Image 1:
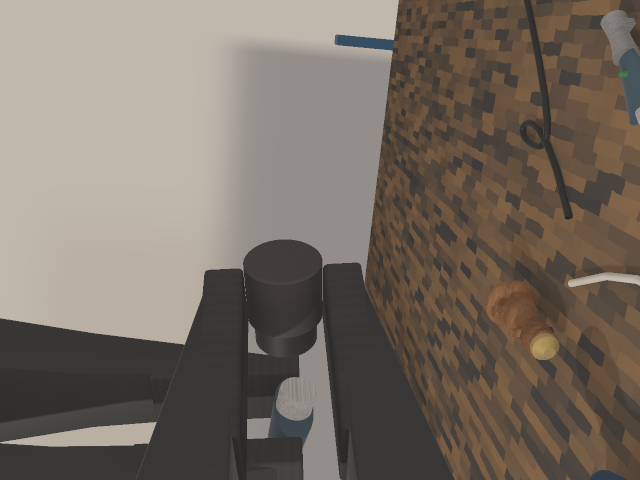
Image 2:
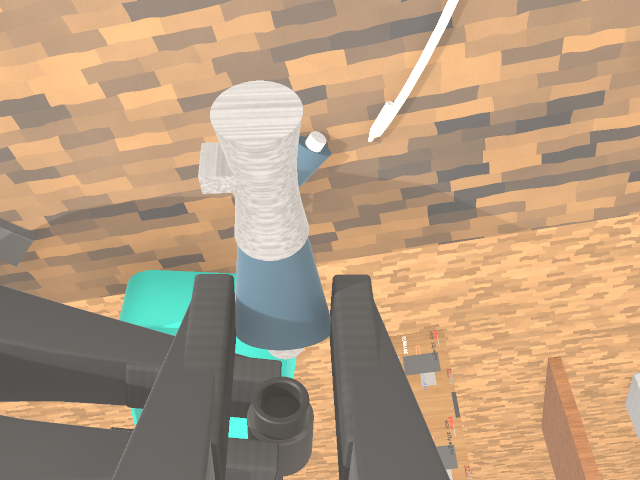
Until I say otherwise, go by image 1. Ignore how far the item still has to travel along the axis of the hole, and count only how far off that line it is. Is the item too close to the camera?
No.

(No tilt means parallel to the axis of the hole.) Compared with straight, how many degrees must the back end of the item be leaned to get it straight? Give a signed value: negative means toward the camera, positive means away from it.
+4°

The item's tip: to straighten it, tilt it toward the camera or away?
Toward, by 4°.

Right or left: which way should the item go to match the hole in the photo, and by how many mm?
Left, 2.7 mm

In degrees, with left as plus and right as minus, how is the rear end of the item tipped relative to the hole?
+14°

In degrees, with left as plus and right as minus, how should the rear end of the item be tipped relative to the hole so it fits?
-14°

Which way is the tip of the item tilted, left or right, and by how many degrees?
Right, 14 degrees
